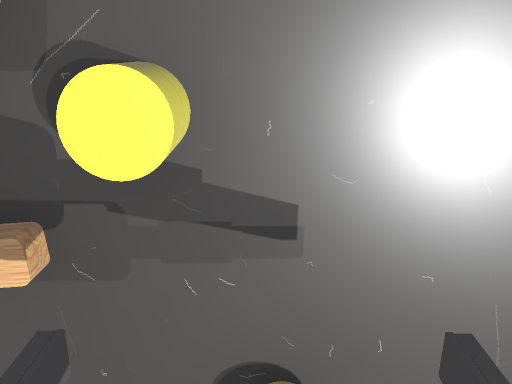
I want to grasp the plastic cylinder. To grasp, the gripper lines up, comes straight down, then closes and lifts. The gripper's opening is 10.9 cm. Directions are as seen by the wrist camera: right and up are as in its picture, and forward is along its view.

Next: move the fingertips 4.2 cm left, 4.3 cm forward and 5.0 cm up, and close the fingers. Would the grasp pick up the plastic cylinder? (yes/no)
no

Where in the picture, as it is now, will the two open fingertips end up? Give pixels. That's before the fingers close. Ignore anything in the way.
(6, 182) and (285, 184)

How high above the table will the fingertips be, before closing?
2.3 cm
